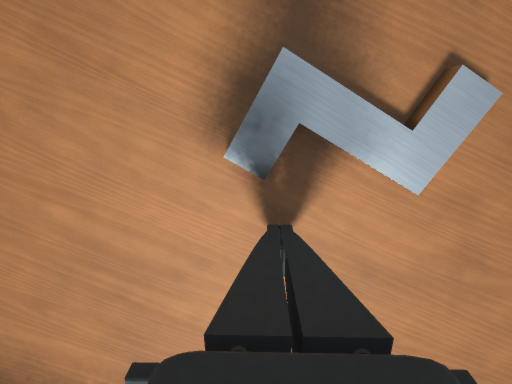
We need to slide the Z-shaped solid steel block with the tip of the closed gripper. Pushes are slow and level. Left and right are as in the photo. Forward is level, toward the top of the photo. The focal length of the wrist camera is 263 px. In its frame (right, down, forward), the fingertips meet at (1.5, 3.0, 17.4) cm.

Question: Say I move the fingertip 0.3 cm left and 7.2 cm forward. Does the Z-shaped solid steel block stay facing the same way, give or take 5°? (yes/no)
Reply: no
